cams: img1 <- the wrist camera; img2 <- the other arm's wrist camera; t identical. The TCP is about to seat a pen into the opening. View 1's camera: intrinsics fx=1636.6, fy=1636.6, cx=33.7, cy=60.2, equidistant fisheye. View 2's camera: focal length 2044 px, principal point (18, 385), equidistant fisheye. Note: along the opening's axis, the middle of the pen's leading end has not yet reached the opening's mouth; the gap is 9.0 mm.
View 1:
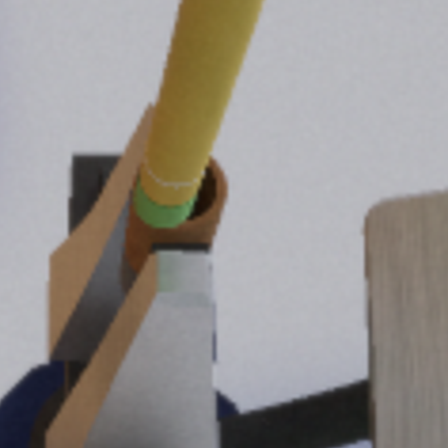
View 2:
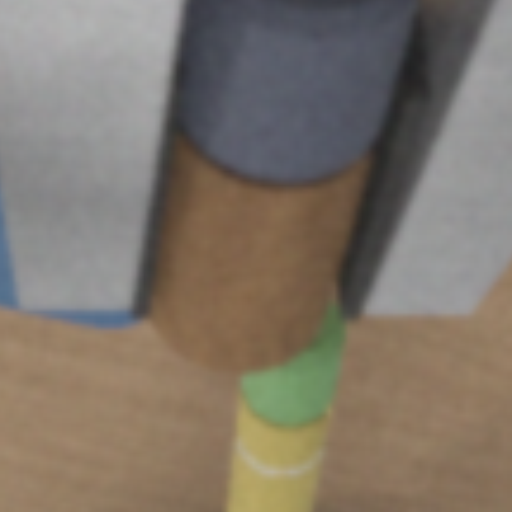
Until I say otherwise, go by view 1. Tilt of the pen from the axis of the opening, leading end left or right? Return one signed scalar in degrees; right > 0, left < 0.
-1

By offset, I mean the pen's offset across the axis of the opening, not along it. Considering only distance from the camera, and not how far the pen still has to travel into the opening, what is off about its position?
It is too close to the camera

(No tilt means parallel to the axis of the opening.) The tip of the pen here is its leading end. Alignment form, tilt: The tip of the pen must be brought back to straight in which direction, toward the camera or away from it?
The tip must be brought back 3° toward the camera.

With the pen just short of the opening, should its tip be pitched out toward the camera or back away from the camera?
Out toward the camera

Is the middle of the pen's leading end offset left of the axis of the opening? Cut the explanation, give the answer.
Yes
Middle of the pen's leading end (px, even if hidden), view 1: (162, 202)
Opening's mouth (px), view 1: (181, 186)
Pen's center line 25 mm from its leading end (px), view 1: (182, 133)
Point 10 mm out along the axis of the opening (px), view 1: (187, 157)
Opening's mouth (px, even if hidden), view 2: (234, 296)
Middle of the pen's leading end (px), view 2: (298, 322)
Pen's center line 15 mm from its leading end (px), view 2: (283, 417)
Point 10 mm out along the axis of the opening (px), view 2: (219, 366)
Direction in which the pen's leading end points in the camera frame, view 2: [-0.05, -0.47, -0.88]
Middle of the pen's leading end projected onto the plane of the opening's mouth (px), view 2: (315, 258)
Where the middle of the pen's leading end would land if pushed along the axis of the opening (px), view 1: (157, 227)

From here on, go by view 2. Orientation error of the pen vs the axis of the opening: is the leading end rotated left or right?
Left

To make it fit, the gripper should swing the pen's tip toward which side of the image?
Right
